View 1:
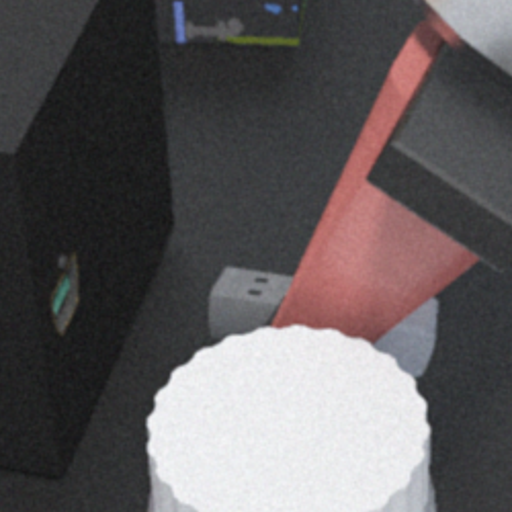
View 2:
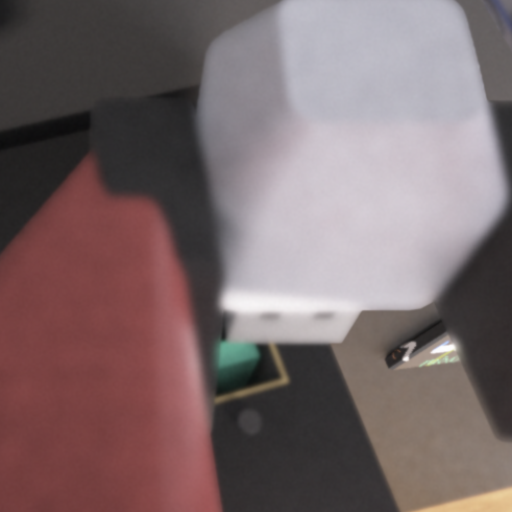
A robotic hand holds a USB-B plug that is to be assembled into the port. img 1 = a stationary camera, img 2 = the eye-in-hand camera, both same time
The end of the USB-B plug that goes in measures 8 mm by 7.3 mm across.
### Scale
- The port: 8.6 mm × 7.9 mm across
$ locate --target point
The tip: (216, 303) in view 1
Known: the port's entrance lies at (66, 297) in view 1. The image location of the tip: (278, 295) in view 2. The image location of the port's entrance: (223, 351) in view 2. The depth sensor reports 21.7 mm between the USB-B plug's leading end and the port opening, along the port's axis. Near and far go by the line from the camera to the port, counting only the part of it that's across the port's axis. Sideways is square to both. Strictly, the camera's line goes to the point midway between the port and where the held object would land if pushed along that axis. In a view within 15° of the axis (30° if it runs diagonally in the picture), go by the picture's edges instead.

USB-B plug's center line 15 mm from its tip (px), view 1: (324, 321)
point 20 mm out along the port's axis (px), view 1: (205, 321)
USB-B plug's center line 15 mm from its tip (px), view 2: (319, 197)
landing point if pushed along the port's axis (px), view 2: (236, 388)
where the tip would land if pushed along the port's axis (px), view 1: (63, 278)
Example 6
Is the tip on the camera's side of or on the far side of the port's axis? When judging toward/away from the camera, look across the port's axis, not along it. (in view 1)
camera's side
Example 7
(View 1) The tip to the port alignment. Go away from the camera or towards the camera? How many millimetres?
3 mm away
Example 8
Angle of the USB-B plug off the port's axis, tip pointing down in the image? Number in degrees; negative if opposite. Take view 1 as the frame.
0
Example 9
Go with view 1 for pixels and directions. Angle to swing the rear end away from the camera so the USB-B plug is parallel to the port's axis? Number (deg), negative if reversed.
-1
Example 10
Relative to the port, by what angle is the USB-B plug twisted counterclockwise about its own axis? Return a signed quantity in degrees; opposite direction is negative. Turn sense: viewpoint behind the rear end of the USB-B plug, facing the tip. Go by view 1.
-16
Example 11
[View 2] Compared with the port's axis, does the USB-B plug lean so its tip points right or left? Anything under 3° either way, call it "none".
none
